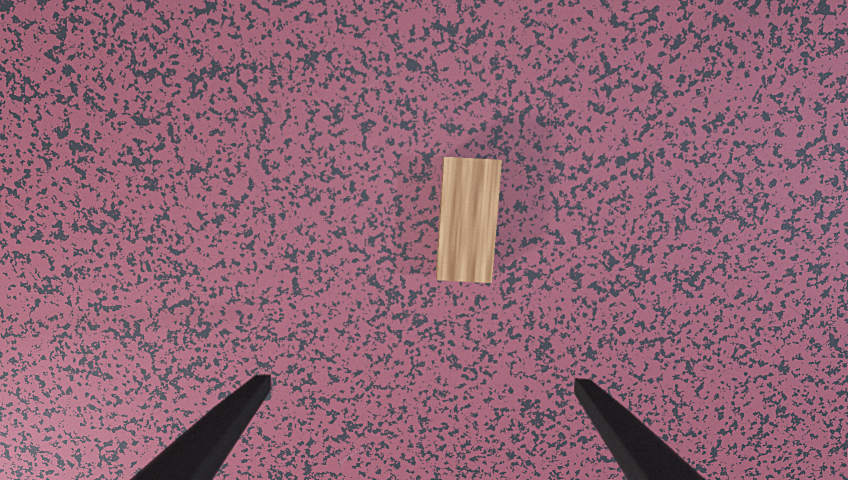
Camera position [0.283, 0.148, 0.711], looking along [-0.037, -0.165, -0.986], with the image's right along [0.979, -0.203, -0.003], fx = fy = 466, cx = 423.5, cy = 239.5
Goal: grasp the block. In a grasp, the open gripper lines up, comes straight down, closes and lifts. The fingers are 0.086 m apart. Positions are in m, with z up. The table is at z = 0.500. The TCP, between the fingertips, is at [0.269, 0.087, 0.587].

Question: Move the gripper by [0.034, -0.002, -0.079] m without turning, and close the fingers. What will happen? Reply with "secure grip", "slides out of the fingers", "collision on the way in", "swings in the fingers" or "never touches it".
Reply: never touches it

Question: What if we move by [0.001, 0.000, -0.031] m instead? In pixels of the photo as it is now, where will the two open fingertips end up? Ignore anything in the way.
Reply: [303, 339] and [550, 342]

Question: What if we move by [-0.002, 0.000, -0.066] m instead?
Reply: [316, 309] and [519, 311]

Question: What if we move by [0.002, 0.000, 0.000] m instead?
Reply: [276, 380] and [579, 384]

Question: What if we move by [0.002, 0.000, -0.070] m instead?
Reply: [328, 304] and [527, 307]
